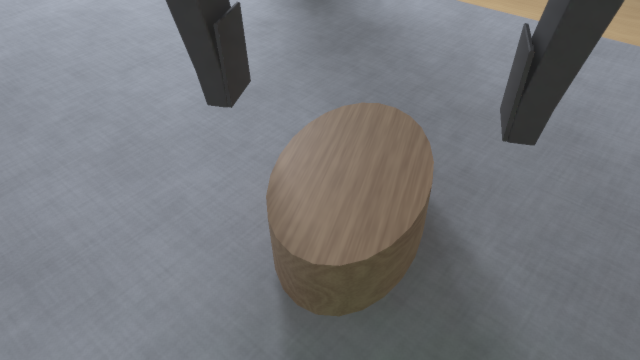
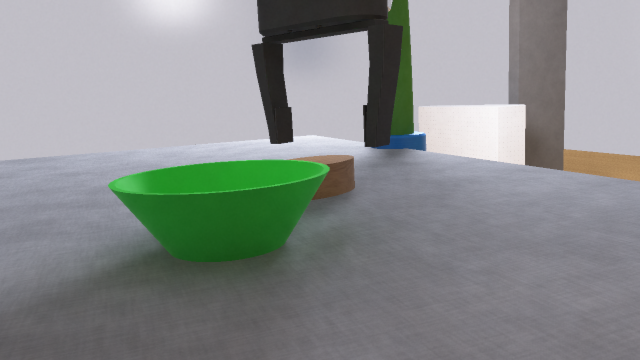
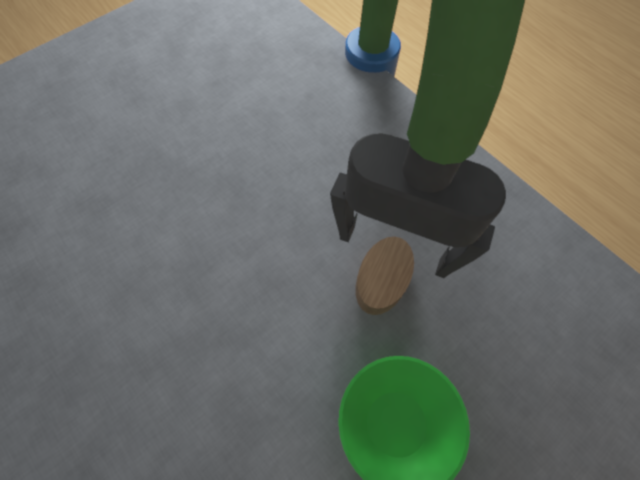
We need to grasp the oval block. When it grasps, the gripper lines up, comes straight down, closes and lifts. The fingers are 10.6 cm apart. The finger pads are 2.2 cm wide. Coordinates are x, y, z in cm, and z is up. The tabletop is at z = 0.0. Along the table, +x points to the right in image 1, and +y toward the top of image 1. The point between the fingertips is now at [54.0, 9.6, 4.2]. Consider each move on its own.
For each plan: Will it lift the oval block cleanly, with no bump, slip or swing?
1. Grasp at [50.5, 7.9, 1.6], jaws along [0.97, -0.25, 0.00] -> No.
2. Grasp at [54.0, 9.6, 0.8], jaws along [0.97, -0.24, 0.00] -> Yes.
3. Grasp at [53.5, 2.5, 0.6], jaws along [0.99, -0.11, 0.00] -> No.
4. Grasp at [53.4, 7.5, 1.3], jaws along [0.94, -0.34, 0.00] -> Yes.
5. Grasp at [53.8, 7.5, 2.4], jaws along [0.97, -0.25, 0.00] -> Yes.
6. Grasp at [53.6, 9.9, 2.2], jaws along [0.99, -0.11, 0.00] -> Yes.
